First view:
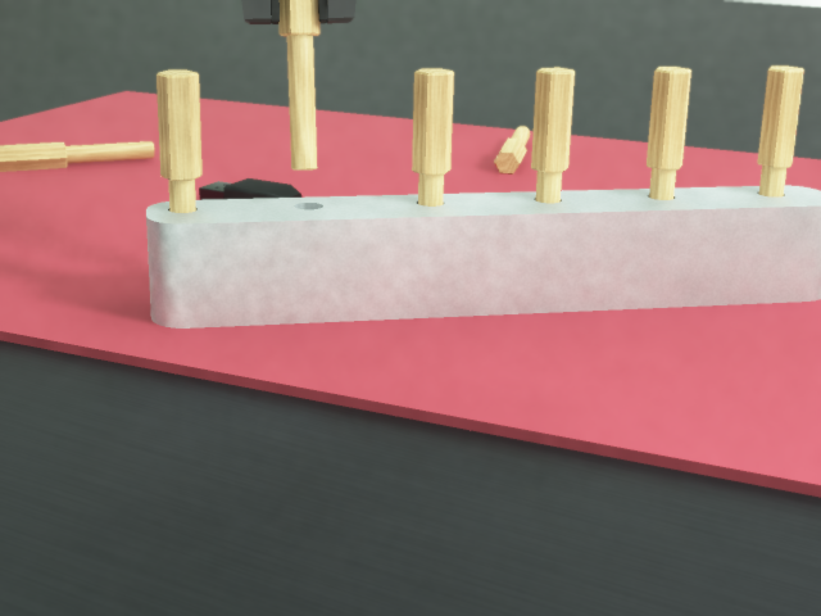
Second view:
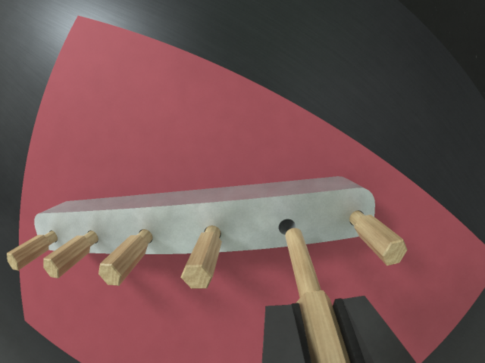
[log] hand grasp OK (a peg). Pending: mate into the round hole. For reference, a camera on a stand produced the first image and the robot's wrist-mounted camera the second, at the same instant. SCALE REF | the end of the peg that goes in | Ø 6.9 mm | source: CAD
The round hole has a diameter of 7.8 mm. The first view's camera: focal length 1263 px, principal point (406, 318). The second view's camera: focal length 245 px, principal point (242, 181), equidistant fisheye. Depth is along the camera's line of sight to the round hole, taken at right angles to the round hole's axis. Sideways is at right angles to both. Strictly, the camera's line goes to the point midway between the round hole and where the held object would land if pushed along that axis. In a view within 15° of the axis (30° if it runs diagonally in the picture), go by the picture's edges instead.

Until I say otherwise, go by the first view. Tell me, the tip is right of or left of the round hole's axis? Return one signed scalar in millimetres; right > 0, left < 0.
-1.1
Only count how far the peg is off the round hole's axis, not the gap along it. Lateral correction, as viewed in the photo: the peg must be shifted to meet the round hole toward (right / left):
Right
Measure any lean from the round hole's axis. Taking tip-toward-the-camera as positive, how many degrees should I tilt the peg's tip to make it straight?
-11 degrees
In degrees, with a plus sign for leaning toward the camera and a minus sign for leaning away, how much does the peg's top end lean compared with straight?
-11°
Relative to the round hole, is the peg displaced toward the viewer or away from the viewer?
Toward the viewer
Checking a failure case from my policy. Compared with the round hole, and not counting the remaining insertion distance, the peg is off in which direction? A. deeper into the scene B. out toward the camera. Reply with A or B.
B
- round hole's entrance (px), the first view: (308, 206)
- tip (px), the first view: (304, 169)
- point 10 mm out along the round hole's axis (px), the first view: (308, 169)
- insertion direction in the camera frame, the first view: [-0.02, 0.94, 0.33]
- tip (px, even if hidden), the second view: (293, 234)
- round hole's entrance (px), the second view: (287, 227)
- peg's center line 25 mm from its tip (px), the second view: (305, 277)
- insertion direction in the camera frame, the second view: [0.03, -0.20, 0.98]
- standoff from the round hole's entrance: 10.3 mm
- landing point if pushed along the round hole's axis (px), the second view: (289, 225)
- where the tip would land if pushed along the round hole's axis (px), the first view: (304, 206)
